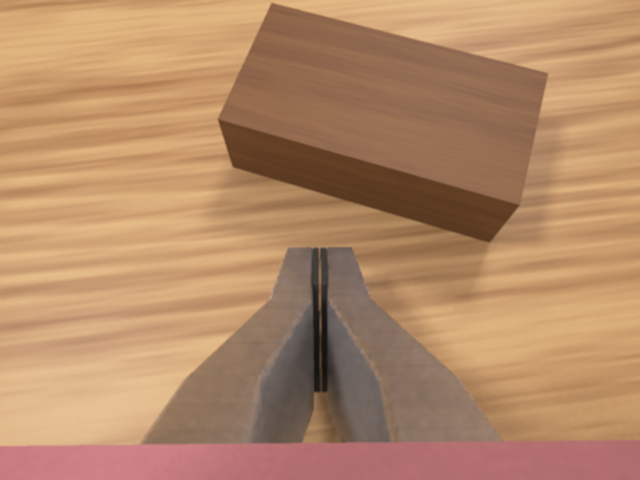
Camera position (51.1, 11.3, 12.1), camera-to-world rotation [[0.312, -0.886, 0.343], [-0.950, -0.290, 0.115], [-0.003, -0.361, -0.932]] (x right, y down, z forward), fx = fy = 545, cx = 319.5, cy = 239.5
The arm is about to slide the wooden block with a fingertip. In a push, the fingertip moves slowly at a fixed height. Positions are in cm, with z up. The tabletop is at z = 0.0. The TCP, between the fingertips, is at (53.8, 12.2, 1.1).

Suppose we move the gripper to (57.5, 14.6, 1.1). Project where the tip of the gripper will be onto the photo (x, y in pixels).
(271, 123)

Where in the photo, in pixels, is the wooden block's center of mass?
(380, 123)

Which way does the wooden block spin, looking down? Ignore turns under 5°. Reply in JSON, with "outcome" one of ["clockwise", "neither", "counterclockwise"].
{"outcome": "clockwise"}

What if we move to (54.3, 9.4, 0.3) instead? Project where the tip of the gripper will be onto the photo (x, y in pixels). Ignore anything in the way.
(450, 326)

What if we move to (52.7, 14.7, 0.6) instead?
(192, 319)
